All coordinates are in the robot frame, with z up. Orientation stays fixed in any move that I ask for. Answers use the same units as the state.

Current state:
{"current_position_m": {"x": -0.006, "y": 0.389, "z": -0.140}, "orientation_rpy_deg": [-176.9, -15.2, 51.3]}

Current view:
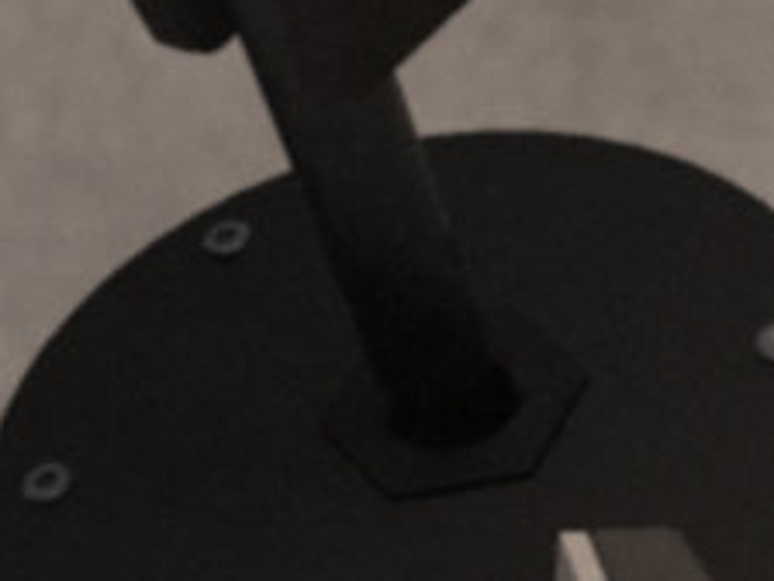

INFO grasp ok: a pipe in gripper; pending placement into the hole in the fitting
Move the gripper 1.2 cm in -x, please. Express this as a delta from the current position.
{"x": -0.012, "y": 0.000, "z": 0.000}
